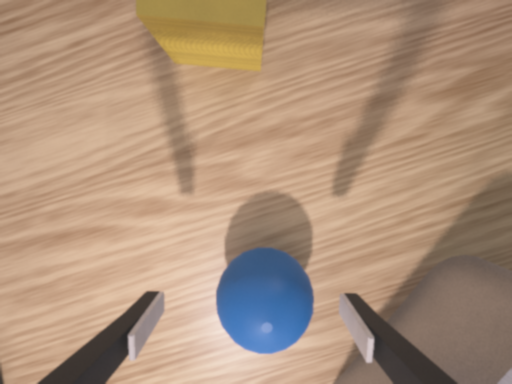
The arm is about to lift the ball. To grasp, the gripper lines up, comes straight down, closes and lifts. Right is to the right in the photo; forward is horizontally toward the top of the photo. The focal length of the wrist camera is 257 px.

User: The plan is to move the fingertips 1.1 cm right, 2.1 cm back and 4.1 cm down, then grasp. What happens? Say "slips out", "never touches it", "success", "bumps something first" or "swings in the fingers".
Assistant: success

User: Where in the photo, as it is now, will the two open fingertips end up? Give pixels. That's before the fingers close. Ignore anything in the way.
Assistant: (204, 297) and (334, 298)

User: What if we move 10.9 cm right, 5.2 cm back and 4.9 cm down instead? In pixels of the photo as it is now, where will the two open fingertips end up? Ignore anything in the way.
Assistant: (346, 332) and (467, 333)

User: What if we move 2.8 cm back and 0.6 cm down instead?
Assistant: (171, 345) and (333, 347)

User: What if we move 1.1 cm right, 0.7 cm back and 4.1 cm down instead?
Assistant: (203, 278) and (334, 279)
